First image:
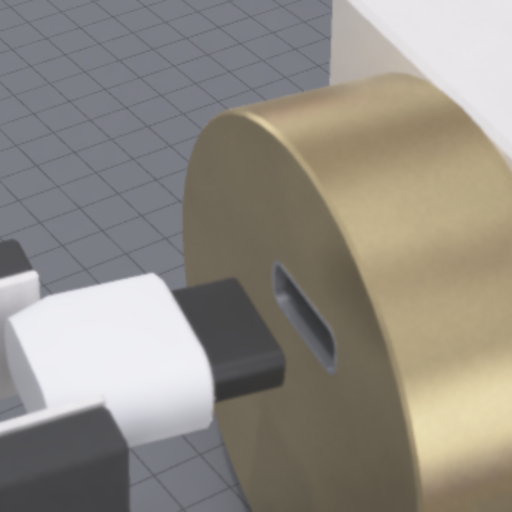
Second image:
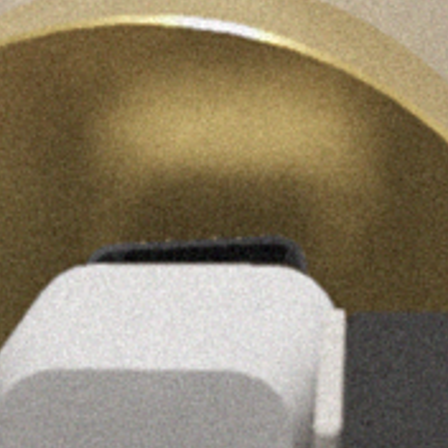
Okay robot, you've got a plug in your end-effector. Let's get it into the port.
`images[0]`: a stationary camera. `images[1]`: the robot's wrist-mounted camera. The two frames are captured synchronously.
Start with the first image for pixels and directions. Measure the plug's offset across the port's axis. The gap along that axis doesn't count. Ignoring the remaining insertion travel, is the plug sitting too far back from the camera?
No.

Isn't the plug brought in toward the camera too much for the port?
Yes

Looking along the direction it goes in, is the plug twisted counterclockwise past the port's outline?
No.

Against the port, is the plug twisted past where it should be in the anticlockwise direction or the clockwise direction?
clockwise

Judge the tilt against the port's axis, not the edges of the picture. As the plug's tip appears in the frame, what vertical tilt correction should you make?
Tip tilted up

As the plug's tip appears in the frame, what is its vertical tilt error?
Tip tilted down
